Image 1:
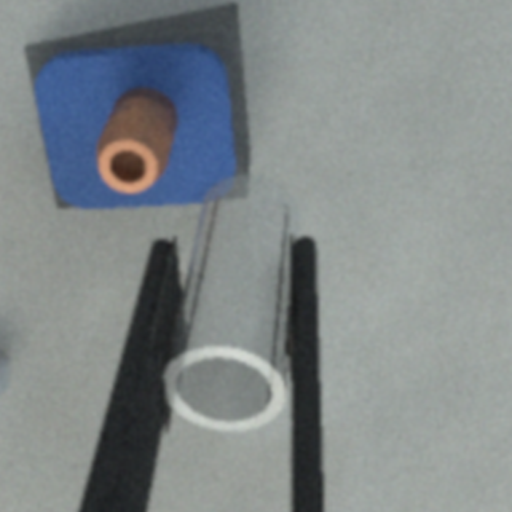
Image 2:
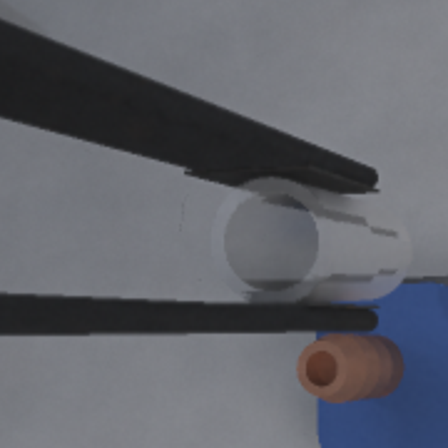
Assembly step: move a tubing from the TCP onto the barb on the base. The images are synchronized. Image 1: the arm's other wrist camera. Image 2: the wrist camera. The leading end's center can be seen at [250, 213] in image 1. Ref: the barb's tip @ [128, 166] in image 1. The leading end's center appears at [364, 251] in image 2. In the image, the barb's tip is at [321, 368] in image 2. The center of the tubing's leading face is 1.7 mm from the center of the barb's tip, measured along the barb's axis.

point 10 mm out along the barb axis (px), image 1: [119, 190]
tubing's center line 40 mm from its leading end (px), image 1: [228, 361]
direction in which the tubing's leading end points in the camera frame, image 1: [0.08, -0.58, 0.81]
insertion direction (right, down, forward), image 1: [0.02, -0.45, 0.89]
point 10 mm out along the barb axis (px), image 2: [296, 369]
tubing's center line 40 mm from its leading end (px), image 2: [287, 243]
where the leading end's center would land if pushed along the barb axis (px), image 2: [368, 252]
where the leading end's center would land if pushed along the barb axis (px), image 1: [251, 209]
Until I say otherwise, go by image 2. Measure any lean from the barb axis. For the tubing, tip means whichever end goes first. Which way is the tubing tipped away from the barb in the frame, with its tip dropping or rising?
rising
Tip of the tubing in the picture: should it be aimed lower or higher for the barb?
lower
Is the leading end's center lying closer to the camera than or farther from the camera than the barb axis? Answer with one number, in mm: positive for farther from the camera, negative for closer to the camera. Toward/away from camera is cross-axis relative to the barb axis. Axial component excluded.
-9
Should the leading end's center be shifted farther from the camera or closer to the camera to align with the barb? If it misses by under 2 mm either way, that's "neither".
farther
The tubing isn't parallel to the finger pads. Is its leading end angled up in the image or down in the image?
up
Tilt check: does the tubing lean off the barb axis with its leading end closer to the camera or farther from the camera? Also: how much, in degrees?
farther, 9 degrees
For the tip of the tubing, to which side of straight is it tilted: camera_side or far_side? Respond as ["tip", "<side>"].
["tip", "far_side"]
